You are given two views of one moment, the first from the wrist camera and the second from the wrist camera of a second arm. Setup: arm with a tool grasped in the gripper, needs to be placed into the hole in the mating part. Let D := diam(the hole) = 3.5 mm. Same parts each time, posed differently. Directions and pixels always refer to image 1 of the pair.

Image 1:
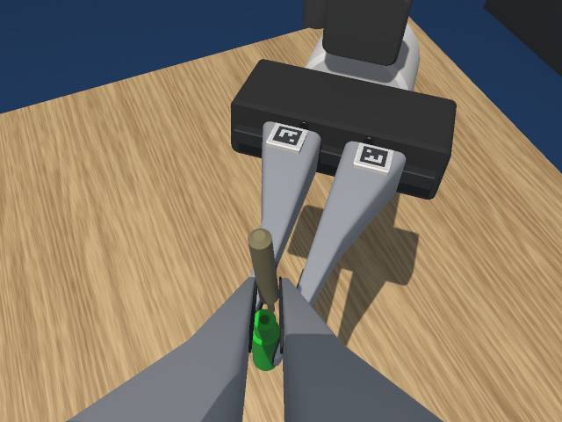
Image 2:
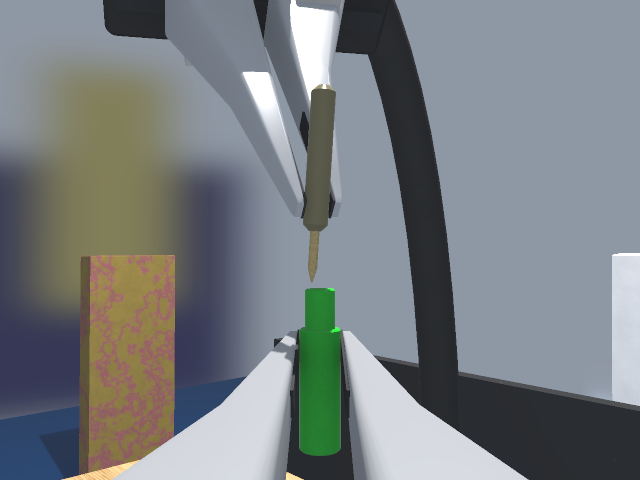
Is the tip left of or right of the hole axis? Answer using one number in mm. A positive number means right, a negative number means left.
3
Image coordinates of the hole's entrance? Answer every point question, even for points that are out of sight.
(264, 319)
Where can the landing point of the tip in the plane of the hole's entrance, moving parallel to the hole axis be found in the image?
(272, 315)
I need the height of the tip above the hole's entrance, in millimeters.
2 mm

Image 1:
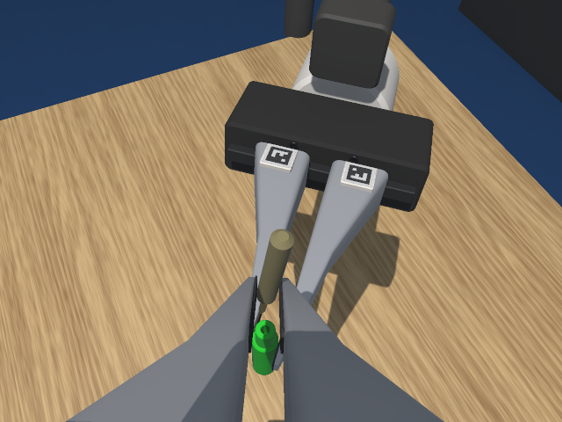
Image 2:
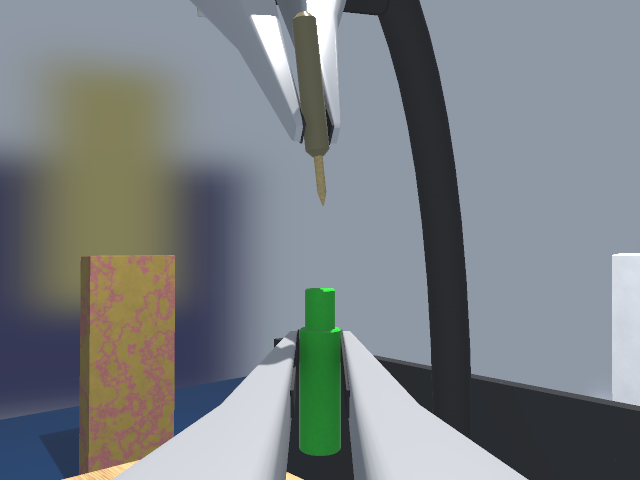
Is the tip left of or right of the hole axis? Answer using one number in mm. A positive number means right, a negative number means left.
-2
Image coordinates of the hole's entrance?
(265, 329)
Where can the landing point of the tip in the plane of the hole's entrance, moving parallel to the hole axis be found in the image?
(260, 336)
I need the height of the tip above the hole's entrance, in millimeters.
22 mm

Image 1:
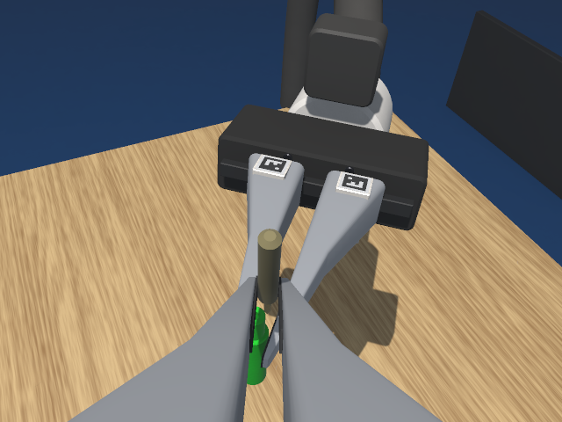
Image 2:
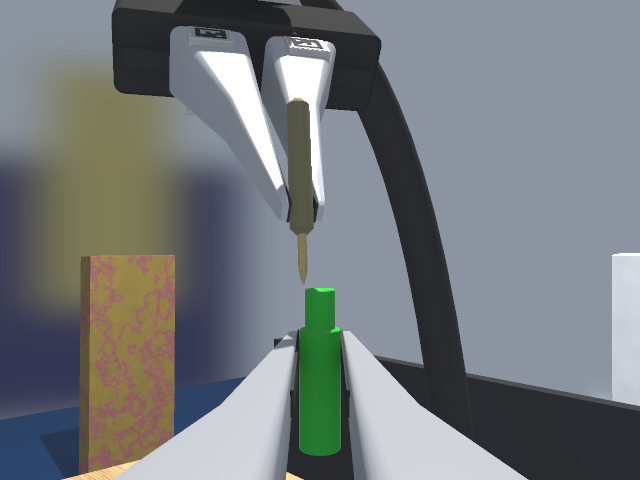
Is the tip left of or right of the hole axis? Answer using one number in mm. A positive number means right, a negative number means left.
4
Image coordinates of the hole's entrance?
(254, 315)
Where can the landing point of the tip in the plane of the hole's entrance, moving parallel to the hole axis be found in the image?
(267, 315)
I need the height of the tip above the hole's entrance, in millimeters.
1 mm

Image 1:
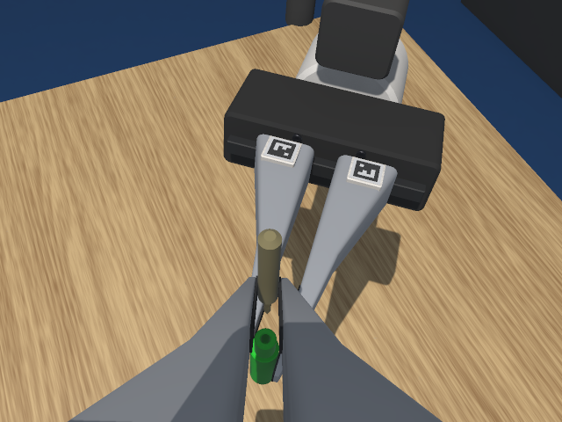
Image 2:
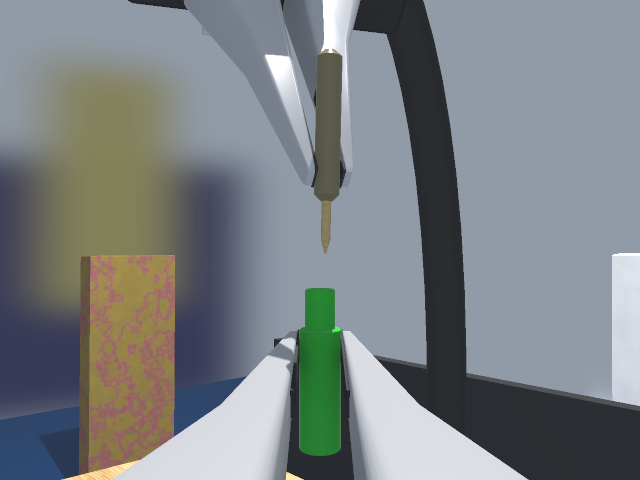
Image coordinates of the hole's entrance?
(265, 338)
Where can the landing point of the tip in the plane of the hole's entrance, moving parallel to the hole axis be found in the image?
(266, 323)
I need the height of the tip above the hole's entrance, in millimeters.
9 mm

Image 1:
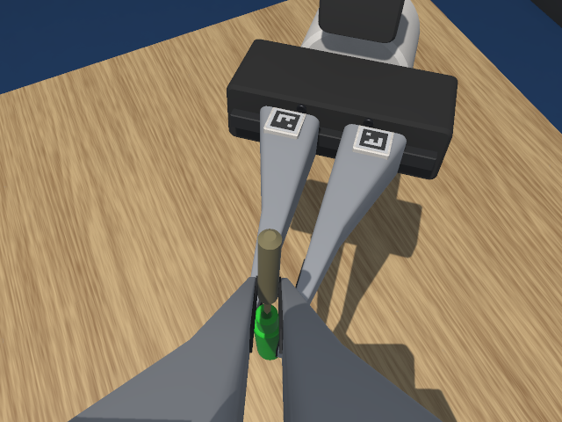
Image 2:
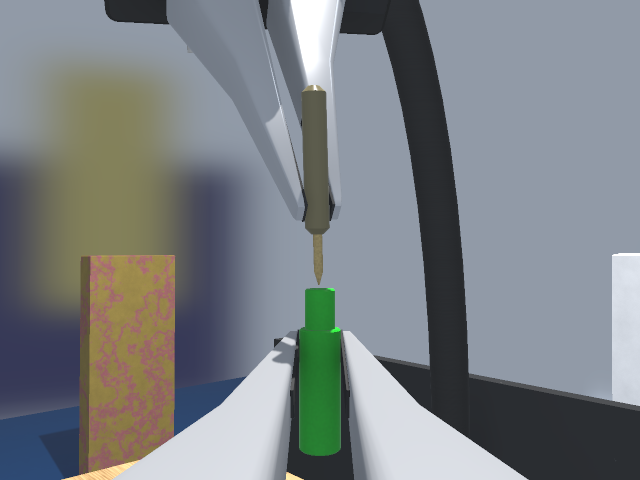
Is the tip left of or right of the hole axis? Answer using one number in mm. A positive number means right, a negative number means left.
0
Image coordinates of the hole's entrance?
(266, 314)
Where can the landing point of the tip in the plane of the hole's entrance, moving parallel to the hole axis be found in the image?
(267, 314)
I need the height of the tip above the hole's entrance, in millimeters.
1 mm

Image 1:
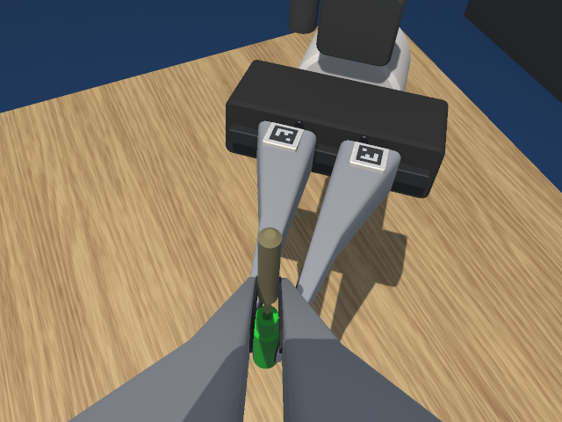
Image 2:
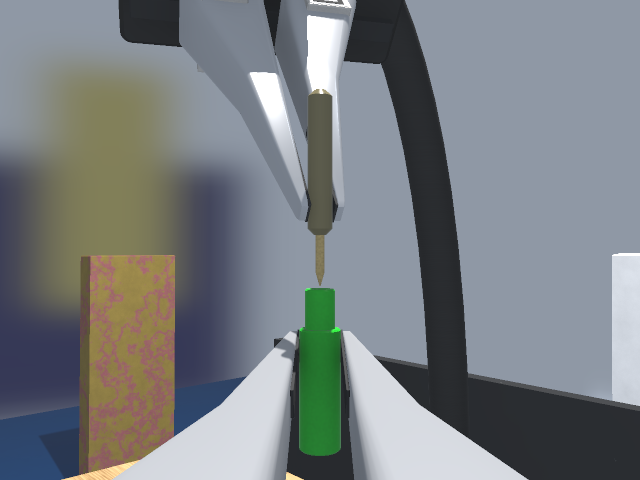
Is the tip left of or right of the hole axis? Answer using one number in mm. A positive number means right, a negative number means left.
0
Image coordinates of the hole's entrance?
(267, 315)
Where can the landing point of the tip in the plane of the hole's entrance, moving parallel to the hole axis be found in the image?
(267, 315)
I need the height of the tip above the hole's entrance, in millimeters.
1 mm
